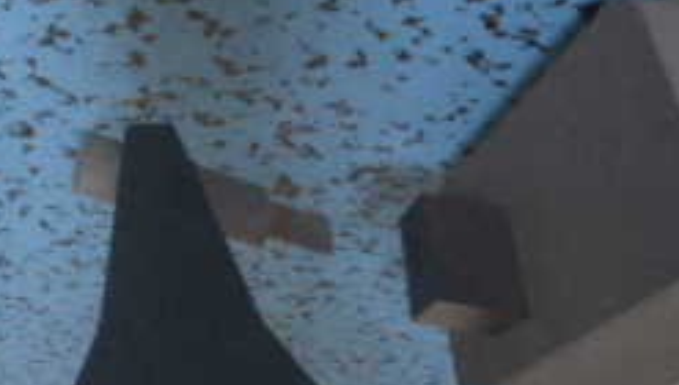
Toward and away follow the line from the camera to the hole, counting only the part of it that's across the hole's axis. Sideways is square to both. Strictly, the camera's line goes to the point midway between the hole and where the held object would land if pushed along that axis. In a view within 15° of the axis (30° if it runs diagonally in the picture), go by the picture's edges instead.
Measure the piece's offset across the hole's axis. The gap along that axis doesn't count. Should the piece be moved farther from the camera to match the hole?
No
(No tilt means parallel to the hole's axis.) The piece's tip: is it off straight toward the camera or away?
Away, by 14°.
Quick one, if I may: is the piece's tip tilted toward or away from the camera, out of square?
Away
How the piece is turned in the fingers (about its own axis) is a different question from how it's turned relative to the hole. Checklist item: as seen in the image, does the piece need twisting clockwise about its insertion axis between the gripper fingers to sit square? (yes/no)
No
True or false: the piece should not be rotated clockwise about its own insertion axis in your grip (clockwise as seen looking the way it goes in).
True
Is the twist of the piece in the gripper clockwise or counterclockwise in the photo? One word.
clockwise
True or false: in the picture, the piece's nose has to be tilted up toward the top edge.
True
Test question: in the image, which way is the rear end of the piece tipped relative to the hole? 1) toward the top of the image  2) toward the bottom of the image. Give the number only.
1
